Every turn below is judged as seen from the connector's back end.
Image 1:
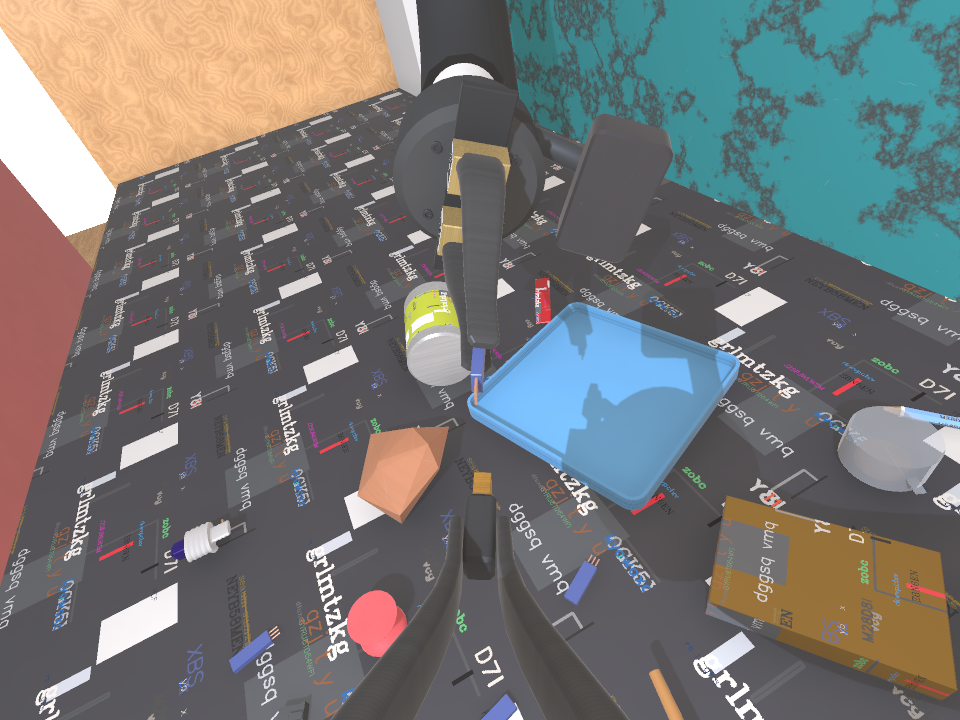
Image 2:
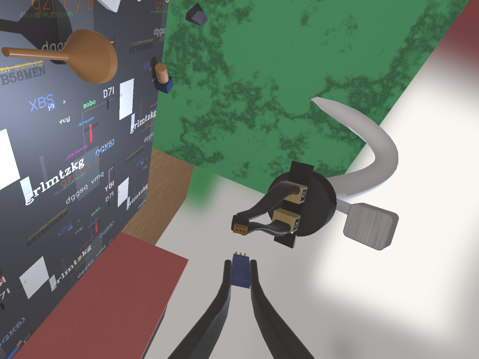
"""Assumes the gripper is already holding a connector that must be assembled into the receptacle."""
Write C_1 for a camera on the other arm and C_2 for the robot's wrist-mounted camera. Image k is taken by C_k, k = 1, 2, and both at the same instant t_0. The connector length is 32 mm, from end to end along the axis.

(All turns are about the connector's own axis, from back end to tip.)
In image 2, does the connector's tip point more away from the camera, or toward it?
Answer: away
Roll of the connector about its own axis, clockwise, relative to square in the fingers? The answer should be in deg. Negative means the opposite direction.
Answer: +13
